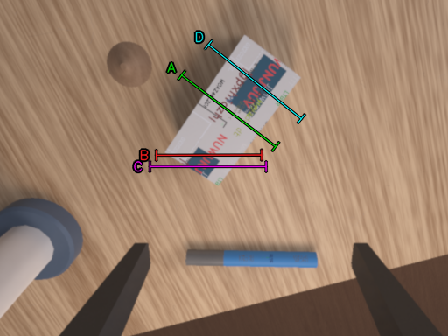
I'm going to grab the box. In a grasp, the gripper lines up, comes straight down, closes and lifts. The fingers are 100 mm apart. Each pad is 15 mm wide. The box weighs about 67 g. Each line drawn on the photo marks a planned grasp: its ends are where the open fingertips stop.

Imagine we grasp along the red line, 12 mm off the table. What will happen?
It slips out as the fingers close.
